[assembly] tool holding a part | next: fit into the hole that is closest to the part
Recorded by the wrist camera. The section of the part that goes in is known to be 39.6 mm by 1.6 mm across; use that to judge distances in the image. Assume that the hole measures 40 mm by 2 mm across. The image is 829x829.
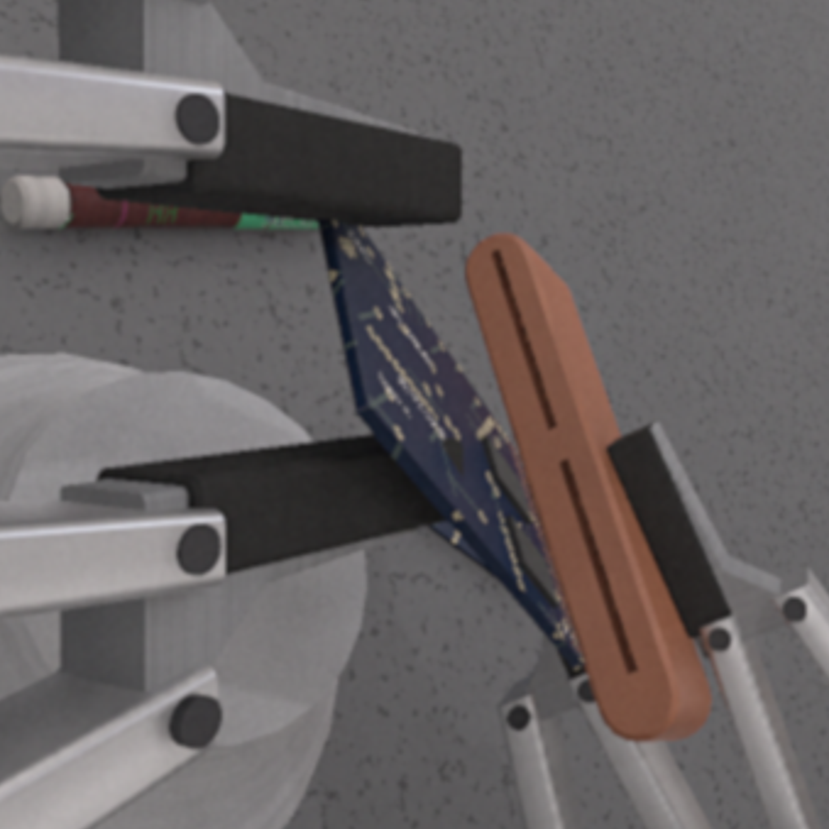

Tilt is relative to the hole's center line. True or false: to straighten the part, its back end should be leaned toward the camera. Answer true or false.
true
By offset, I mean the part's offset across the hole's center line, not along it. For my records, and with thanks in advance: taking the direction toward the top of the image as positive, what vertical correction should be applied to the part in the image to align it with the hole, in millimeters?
+1.5 mm
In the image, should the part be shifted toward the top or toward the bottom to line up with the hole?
Toward the top
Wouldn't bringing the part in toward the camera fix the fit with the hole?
No
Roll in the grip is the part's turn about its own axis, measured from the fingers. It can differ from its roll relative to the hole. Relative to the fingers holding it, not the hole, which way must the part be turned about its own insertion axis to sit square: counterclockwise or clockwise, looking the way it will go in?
Clockwise
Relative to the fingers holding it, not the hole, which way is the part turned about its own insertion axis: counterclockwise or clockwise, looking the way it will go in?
Counterclockwise
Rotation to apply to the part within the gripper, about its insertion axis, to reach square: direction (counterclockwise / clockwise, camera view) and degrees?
clockwise, 32°
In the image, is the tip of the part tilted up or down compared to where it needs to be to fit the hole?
down
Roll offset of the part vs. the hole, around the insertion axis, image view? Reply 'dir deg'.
ccw 5
